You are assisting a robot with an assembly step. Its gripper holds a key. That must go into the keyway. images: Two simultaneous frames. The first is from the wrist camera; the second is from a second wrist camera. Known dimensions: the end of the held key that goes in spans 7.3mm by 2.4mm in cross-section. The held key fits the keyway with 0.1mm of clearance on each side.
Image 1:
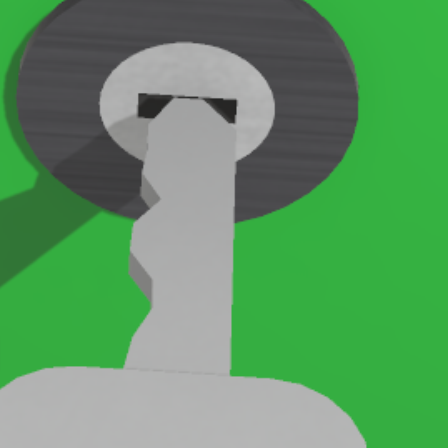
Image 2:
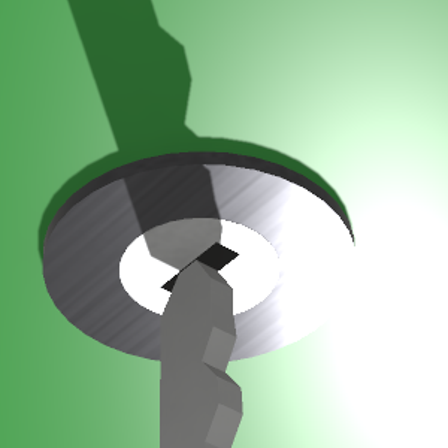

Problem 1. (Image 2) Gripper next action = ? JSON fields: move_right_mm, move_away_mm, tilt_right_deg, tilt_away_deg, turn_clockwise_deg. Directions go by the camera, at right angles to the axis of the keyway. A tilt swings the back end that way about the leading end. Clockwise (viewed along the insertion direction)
{"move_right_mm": 0.1, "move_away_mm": 0.0, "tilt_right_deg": 0, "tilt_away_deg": 0, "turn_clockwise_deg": 0}
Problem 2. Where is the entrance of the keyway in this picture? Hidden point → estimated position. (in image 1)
[187, 108]
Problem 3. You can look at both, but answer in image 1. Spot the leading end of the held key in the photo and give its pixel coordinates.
[188, 110]
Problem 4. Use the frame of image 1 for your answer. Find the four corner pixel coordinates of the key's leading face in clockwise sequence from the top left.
[174, 97], [203, 99], [201, 122], [172, 120]
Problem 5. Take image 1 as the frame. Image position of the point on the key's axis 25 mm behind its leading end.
[172, 382]
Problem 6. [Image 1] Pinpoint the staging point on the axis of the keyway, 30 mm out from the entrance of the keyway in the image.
[167, 447]
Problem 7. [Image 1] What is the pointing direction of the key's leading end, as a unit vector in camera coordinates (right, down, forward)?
[0.03, -0.57, 0.82]
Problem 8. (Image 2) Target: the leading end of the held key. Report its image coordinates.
[198, 272]
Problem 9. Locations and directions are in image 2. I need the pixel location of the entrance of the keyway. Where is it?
[199, 270]
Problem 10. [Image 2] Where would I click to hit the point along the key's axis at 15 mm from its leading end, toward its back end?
[201, 427]
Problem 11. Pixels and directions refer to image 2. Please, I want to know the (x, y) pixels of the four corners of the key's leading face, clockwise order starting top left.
[179, 273], [196, 260], [218, 271], [201, 284]
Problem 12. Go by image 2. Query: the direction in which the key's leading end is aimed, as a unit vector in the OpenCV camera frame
[-0.03, -0.68, 0.73]
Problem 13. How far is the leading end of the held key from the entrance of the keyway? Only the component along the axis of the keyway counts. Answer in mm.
0 mm
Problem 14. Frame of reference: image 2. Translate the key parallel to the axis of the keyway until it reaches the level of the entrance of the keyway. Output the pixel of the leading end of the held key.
[198, 270]
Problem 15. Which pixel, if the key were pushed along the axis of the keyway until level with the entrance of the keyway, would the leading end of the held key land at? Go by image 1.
[188, 108]
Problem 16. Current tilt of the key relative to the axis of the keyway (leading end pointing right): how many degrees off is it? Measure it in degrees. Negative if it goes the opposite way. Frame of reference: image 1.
0
